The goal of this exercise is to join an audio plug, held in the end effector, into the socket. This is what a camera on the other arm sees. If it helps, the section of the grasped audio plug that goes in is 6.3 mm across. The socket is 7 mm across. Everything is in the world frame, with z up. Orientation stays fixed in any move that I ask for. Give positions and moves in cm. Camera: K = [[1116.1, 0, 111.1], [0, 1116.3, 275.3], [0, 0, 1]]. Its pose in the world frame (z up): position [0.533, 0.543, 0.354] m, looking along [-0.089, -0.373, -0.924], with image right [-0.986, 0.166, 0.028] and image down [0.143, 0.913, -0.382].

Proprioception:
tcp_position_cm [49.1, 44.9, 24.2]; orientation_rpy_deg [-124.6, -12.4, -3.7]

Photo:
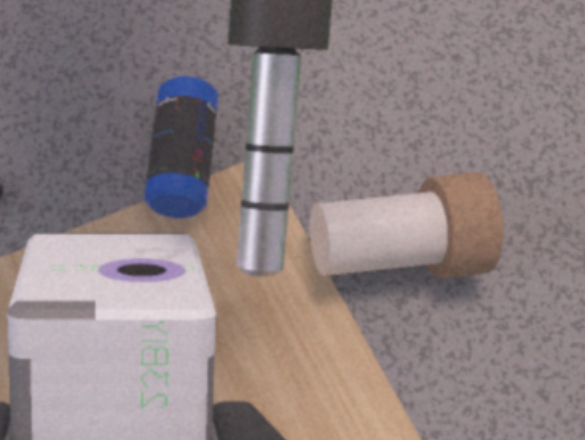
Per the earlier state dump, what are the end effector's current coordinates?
[49.1, 44.9, 24.2]
